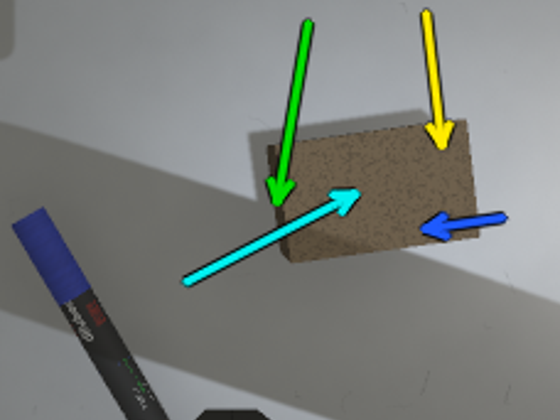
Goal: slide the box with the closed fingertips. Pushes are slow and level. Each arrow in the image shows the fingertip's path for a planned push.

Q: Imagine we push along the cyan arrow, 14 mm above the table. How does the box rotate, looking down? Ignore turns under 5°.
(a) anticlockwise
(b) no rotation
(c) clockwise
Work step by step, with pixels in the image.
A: The push goes from [186, 281] to [354, 194].
In the image, it goes mostly right.
The center of mass is at [367, 189].
The push's line passes through the center of mass.
Pushing right, through the center of mass, slides it with almost no turn.
Answer: b
